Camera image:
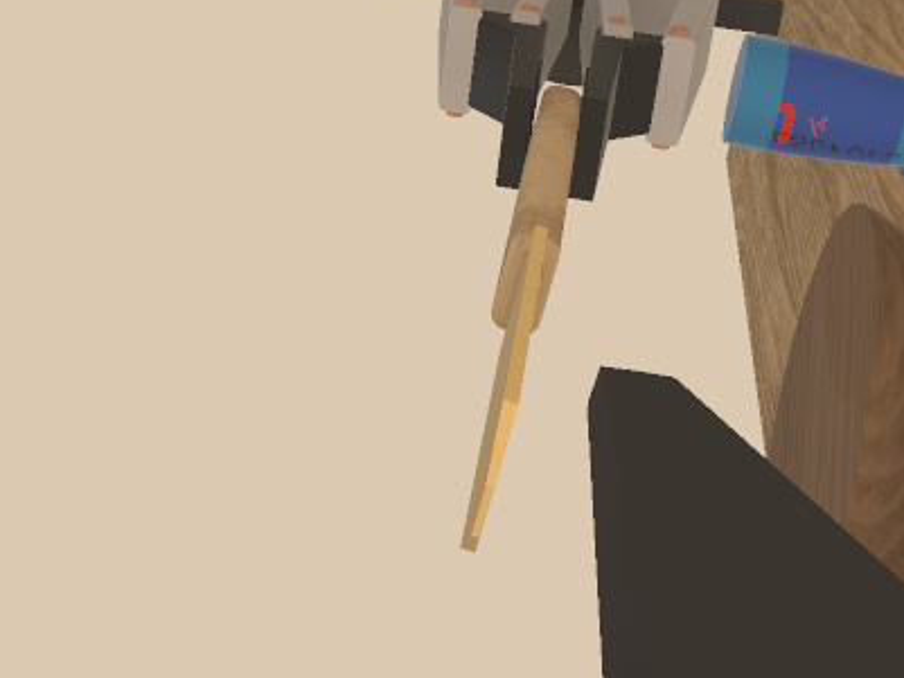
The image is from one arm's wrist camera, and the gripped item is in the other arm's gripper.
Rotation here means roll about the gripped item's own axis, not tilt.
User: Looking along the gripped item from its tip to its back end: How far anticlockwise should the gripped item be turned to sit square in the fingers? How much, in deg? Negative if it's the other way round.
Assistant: 6.7
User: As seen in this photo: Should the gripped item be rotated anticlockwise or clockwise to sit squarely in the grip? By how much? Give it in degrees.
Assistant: 6.7 degrees anticlockwise
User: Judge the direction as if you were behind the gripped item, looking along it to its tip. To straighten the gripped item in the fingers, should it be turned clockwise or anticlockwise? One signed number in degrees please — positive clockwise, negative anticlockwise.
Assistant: 6.7
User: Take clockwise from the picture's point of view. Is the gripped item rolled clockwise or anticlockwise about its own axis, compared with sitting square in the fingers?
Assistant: Clockwise
